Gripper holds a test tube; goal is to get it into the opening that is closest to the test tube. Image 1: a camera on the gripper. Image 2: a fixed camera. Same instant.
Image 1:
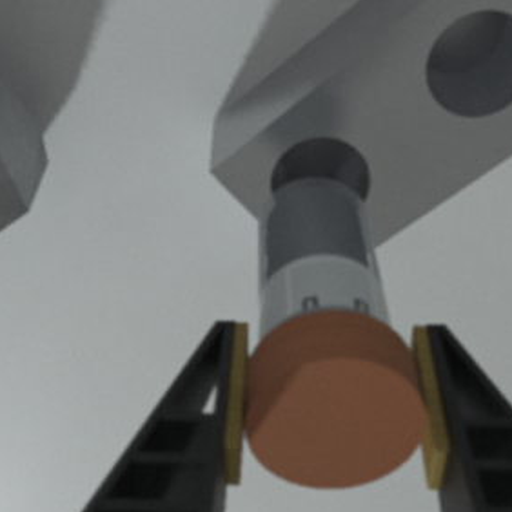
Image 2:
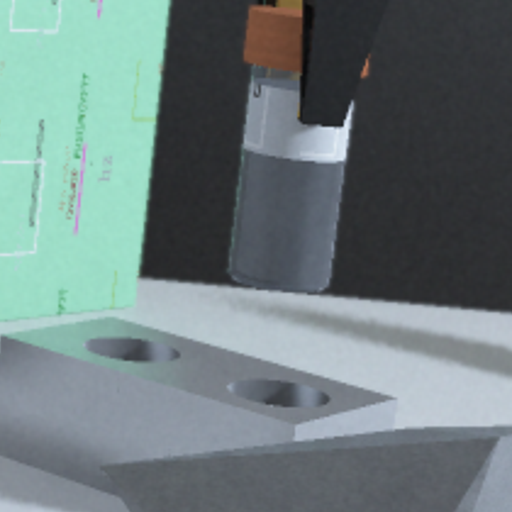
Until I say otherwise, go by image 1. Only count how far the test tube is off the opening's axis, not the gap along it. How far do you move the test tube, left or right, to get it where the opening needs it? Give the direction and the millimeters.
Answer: 3 mm right

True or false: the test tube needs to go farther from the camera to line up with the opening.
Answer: True

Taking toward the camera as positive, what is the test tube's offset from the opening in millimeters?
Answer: 5 mm

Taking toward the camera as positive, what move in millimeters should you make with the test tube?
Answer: -5 mm
